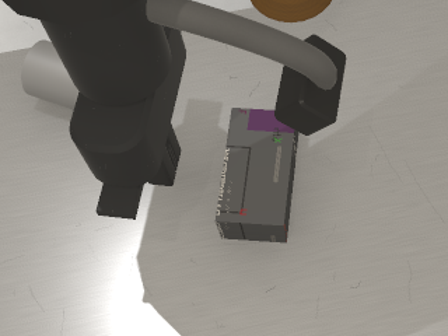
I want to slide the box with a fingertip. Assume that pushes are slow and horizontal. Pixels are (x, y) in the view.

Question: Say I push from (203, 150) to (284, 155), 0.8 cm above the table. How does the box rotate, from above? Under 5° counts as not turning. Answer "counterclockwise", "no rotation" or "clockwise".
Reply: clockwise
